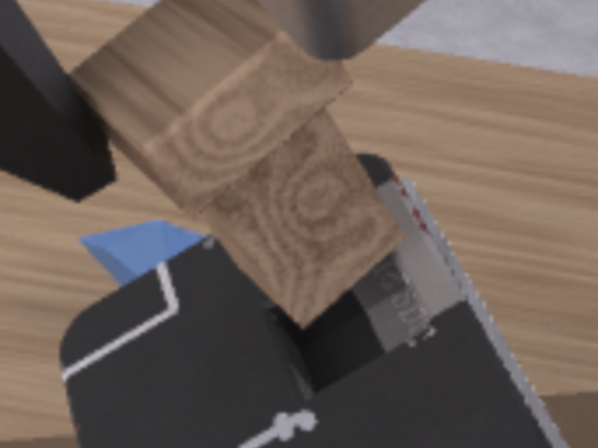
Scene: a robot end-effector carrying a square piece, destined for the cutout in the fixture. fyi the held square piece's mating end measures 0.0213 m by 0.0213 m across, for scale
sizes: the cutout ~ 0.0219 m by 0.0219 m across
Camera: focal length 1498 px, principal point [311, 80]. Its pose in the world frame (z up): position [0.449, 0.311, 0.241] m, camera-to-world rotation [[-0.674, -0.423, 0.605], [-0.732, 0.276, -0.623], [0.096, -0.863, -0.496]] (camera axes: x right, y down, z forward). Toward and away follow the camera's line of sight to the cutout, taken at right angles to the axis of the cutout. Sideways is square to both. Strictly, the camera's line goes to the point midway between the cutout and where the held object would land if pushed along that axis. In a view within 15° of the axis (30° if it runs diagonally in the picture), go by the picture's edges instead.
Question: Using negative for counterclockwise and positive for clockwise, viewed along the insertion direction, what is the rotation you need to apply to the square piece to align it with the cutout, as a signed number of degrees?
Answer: +16.2°

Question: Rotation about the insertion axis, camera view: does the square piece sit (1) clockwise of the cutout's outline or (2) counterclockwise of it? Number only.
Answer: 2

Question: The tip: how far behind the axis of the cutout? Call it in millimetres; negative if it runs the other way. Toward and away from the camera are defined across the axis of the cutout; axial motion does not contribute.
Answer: 8.4

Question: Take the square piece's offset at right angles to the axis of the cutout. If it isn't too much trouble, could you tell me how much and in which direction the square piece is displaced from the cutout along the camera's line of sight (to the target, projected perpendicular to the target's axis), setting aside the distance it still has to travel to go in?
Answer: 8.4 mm away from the camera

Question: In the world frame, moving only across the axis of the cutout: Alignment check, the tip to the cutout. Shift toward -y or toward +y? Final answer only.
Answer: +y

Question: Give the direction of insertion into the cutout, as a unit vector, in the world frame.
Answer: [-0.24, -0.48, -0.84]
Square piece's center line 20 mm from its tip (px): [263, 169]

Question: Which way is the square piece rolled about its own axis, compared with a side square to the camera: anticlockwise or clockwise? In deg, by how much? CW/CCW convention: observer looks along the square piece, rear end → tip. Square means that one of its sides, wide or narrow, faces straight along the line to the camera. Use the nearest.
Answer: Anticlockwise, 10.1°

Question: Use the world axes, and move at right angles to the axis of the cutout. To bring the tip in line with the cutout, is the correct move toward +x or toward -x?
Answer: -x
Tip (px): [320, 252]
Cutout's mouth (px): [343, 314]
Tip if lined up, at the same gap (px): [327, 290]
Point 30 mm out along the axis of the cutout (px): [257, 188]

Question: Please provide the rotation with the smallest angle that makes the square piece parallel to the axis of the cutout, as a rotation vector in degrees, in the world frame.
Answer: [0, 0, 0]
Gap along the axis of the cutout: 5.9 mm
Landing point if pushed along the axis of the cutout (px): [335, 275]

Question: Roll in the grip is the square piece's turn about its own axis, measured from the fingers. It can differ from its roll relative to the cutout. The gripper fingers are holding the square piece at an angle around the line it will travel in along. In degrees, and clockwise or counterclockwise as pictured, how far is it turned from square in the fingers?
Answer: 17.4 degrees, counterclockwise

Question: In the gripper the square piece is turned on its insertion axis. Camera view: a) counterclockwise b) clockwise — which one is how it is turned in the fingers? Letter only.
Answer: a
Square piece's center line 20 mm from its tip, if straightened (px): [263, 169]
